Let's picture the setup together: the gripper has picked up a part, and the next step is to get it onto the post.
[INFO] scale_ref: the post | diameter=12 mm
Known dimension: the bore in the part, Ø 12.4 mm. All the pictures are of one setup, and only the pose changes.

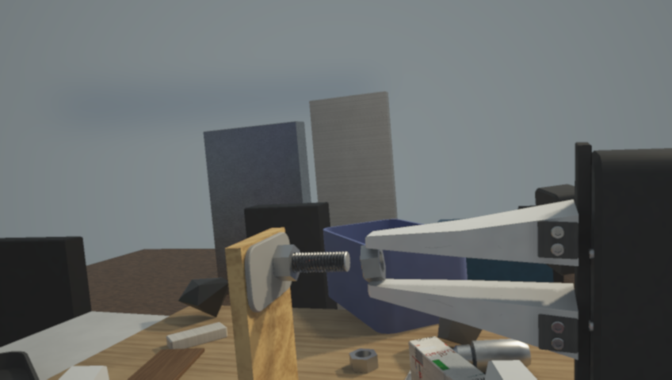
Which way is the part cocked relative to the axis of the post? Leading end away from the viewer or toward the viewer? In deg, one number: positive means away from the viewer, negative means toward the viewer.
-1

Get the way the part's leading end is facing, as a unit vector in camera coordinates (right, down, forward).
[-0.96, 0.17, 0.23]

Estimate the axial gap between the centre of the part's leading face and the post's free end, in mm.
10 mm

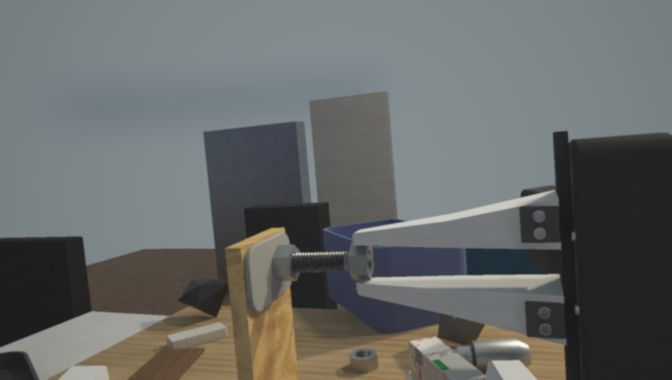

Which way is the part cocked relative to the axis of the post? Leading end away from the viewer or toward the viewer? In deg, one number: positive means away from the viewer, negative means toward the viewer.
0

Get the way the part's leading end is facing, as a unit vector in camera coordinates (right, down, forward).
[-0.96, 0.06, 0.26]

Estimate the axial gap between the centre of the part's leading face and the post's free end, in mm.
3 mm

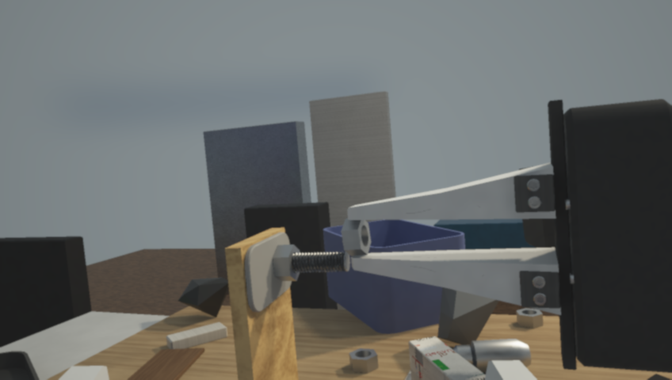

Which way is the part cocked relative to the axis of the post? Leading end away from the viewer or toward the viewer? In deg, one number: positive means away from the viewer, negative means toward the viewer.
6

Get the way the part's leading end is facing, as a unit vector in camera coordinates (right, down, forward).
[-0.92, 0.12, 0.36]

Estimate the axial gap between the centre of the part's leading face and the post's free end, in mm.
1 mm

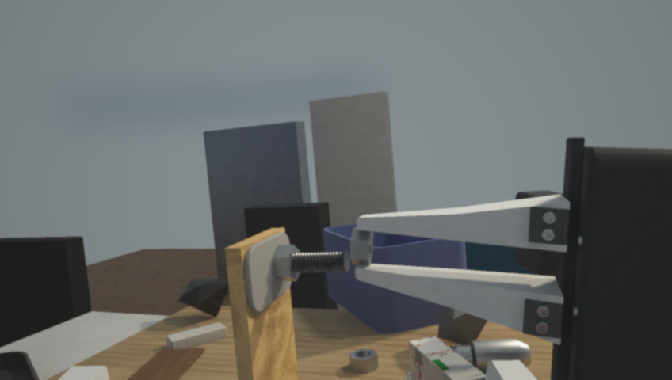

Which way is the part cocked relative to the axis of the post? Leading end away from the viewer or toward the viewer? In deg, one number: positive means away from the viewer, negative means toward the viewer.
-5

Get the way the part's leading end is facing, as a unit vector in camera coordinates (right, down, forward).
[-0.98, -0.04, 0.19]

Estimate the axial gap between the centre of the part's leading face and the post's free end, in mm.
4 mm

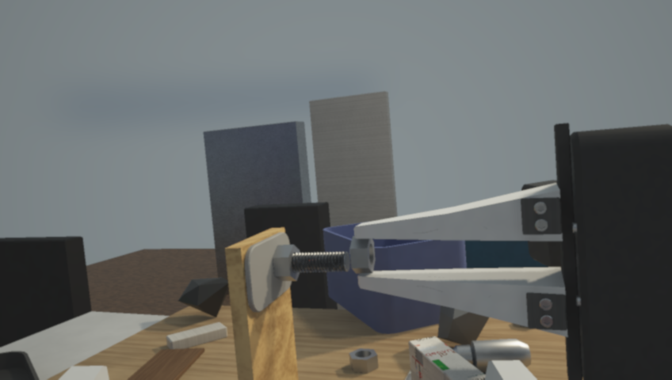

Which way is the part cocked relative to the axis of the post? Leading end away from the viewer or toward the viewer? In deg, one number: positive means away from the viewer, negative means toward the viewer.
0

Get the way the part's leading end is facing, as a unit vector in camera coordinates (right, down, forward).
[-0.96, 0.06, 0.26]

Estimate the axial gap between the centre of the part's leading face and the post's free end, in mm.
4 mm

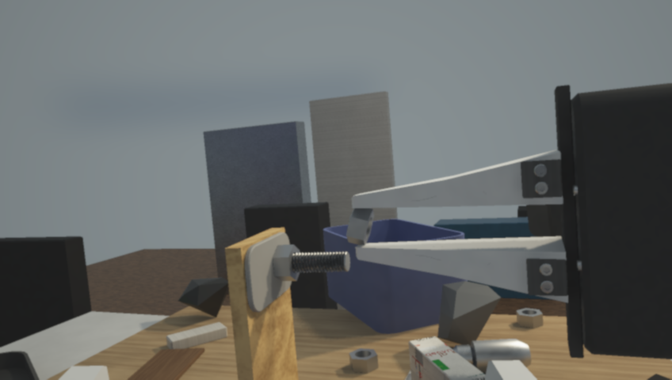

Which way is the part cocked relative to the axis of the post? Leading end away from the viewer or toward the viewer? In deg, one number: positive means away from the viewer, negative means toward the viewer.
-4

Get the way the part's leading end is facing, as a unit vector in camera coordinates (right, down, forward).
[-0.95, -0.22, 0.22]

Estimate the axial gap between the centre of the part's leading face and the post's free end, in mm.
5 mm

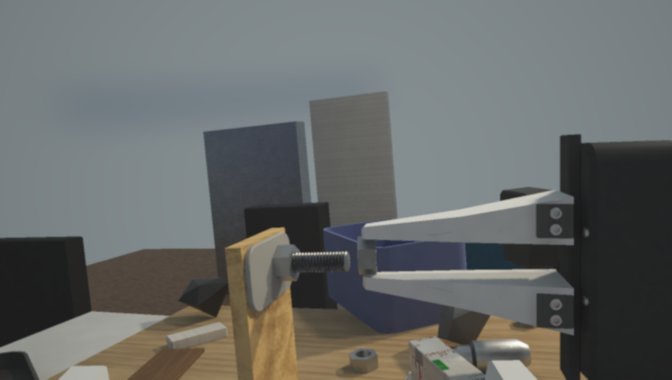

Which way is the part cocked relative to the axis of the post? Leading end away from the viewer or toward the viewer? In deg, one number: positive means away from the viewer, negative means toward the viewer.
-11

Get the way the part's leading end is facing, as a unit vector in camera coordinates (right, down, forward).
[-1.00, 0.03, 0.08]

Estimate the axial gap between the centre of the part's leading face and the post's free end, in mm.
7 mm

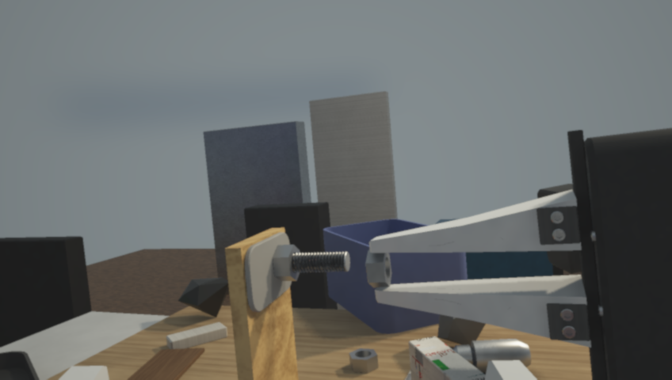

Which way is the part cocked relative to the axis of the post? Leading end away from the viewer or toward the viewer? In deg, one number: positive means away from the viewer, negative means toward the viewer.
2

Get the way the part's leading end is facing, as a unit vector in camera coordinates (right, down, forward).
[-0.95, 0.10, 0.29]

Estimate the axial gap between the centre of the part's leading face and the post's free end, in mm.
13 mm
